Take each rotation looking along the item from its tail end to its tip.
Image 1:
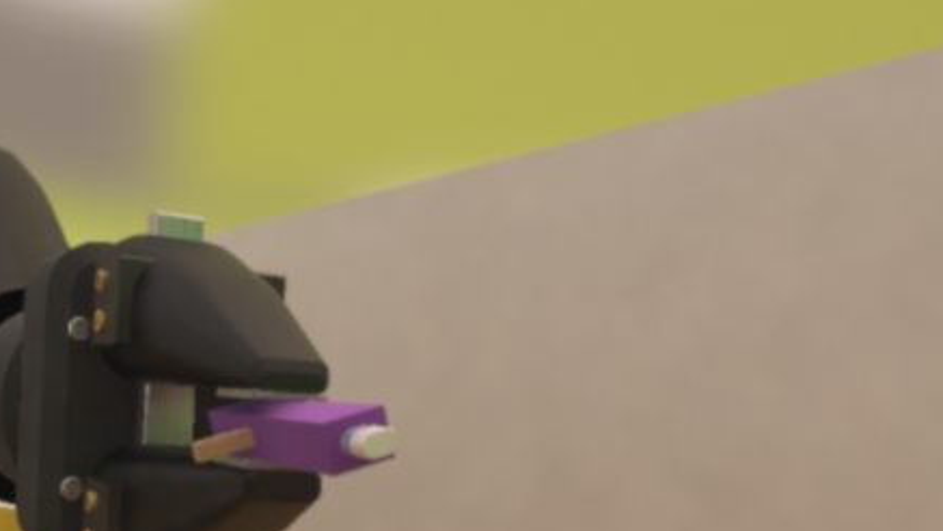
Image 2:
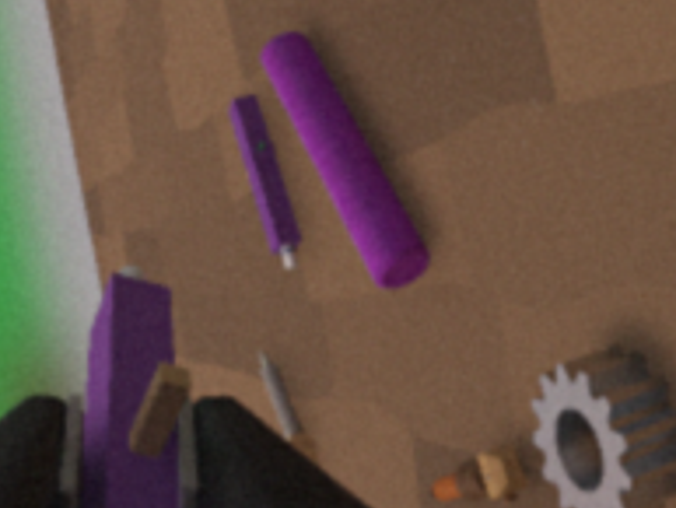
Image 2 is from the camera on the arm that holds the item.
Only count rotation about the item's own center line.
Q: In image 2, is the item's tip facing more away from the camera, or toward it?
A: Away

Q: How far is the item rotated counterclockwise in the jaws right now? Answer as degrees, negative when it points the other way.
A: -18
